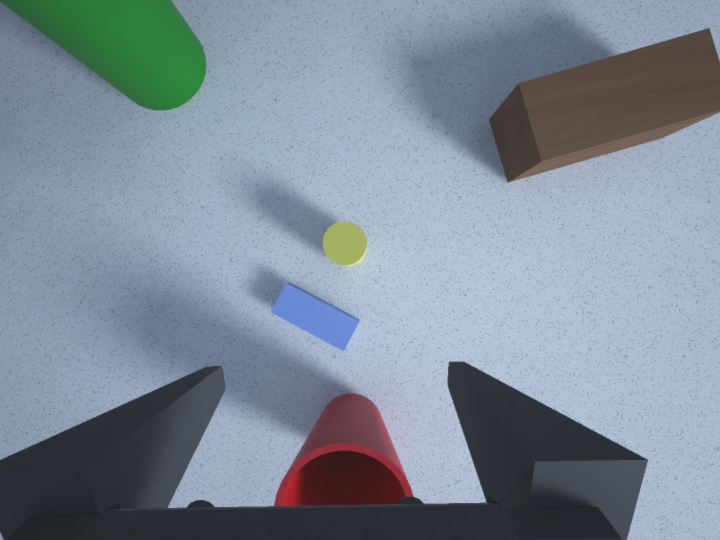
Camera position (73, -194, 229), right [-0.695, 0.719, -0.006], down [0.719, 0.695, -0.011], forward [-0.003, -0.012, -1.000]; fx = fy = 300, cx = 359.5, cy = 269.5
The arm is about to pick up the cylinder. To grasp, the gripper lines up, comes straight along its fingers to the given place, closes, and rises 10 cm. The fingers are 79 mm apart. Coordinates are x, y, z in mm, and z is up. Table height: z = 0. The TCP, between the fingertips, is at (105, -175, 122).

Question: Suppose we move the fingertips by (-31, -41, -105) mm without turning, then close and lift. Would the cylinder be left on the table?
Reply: No

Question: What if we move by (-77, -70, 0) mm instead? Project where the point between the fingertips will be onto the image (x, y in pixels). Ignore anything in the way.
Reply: (344, 83)

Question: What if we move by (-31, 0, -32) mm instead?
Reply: (388, 302)

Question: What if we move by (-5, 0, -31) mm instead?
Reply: (349, 343)

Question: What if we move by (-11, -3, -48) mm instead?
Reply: (355, 323)

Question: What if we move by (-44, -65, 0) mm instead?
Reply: (290, 156)

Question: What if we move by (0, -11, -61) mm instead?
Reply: (331, 324)

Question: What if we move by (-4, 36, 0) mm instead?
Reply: (416, 437)
